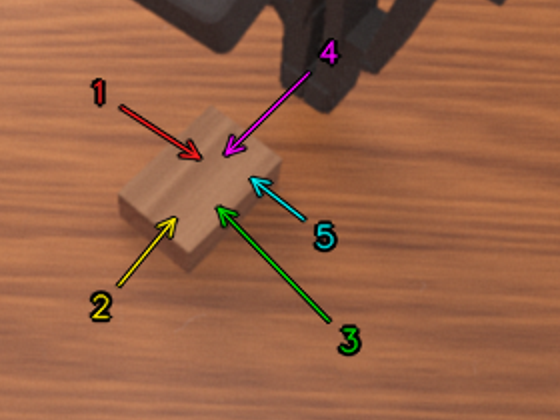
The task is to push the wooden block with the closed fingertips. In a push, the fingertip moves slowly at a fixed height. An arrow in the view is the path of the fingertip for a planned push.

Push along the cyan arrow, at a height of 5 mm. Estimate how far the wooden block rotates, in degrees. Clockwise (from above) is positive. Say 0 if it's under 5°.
-27
